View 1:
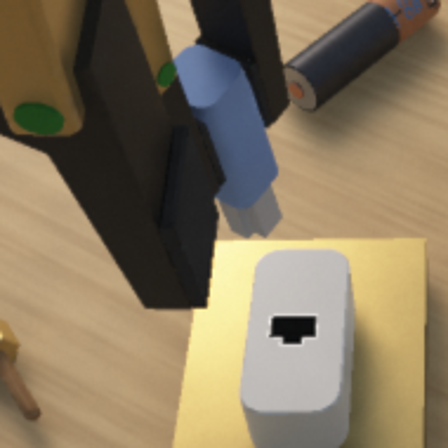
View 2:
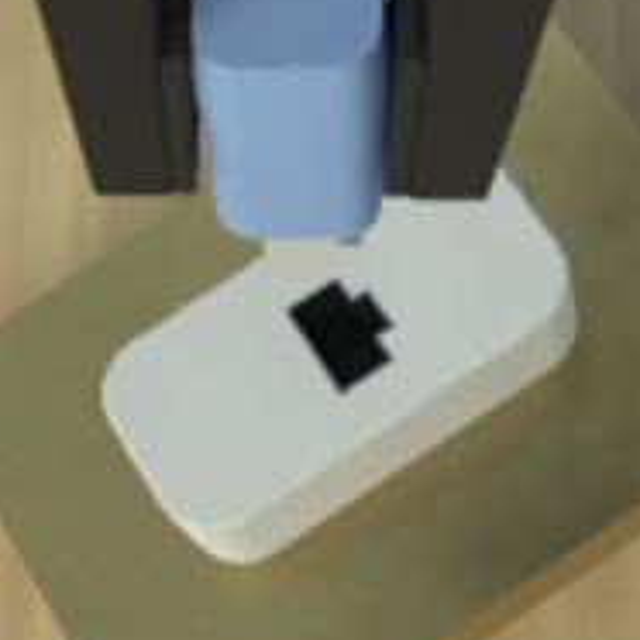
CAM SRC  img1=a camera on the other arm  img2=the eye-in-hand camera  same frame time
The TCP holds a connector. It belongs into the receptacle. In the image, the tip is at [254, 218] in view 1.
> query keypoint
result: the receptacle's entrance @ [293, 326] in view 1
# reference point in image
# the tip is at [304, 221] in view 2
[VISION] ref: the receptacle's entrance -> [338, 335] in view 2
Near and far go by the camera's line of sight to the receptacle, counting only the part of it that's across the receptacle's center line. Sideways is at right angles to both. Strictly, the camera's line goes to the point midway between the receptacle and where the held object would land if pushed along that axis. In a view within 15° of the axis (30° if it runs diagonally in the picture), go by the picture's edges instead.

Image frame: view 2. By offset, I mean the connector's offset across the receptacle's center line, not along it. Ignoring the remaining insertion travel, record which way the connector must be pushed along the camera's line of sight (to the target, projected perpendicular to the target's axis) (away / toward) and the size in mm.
Away, 3 mm
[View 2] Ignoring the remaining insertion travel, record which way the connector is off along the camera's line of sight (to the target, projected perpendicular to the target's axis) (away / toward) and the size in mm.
Toward, 3 mm
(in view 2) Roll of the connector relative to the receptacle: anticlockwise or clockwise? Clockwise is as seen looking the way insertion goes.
clockwise
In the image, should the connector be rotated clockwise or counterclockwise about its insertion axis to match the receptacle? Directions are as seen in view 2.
counterclockwise
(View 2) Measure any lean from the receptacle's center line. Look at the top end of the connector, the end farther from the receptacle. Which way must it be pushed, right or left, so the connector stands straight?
Left
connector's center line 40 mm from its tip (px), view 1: [209, 103]
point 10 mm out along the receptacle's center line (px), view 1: [288, 302]
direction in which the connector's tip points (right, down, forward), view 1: [0.07, 0.50, 0.86]
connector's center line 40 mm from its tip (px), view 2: [290, 28]
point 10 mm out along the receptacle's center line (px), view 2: [324, 308]
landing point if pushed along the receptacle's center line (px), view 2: [367, 351]
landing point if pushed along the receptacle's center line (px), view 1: [279, 332]
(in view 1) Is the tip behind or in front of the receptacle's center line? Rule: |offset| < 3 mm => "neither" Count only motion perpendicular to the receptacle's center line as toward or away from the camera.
neither
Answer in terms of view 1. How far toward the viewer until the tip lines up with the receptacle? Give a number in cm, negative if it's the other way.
-0.1
